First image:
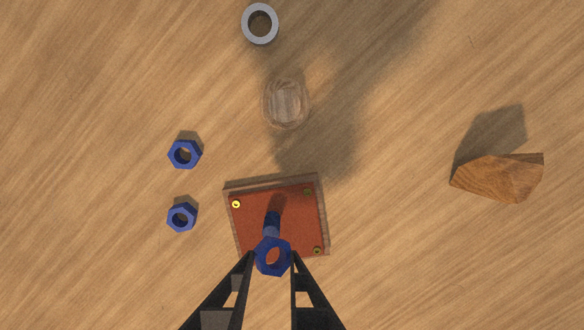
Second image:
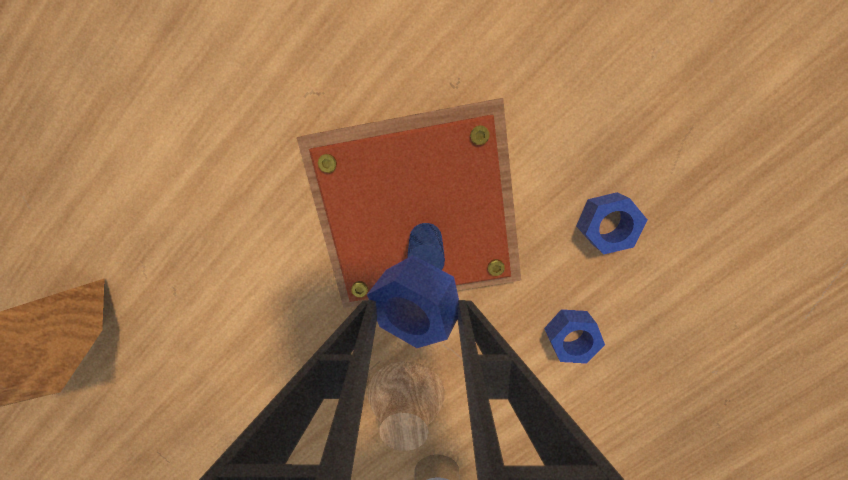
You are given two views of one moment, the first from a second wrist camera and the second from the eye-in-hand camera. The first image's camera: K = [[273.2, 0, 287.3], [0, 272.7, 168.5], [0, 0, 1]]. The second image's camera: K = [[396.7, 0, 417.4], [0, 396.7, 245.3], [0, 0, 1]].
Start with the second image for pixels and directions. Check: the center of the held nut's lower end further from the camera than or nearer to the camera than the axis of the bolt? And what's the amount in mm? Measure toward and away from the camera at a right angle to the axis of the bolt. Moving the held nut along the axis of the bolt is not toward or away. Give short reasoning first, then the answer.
The second image: leading end at (423, 289), bolt at (426, 262)
The first image: leading end at (269, 253), bolt at (270, 233)
Let g be the gap along the axis, d the offset away from the second image's camera, and s the offset to the right in the second image
s ≈ -0.7 mm
In the second image it looks 7.0 mm out along the axis: 0.38 g + 0.92 d + 0.01 s = 7.0
In the first image it looks 11.3 mm out along the axis: 0.5 g - 0.86 d + 0.11 s = 11.3
Solving: g = 21.0 mm, d = -1.0 mm
=> 1.0 mm nearer

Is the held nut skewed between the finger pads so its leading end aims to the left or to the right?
right

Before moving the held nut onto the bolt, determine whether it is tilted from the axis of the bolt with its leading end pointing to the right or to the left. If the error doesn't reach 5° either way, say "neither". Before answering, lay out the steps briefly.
Leading end at (423, 289)
10 mm back along its center line: (406, 316)
If it were straight, that would be at (423, 308)
The difference has a component of 17.5 px to the left
At about 4.21 px/mm, that's 17.5 / 4.21 = 4.2 mm
Its back end leans asin(4.2 / 10) = 25° that way, so its leading end points to the right
=> right

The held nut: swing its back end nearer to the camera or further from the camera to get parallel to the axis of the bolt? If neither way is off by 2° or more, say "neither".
nearer
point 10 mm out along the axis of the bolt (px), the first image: (269, 241)
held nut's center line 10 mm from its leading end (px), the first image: (276, 258)
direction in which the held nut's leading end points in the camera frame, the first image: [-0.41, 0.03, 0.91]
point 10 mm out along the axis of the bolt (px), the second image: (426, 275)
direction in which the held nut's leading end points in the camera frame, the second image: [0.42, -0.57, 0.71]
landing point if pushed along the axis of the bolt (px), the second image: (423, 258)
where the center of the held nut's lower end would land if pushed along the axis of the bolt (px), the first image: (271, 235)

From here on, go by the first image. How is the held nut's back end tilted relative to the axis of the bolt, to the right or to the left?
right

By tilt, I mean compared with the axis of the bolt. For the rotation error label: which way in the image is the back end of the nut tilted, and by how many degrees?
Right, 22°
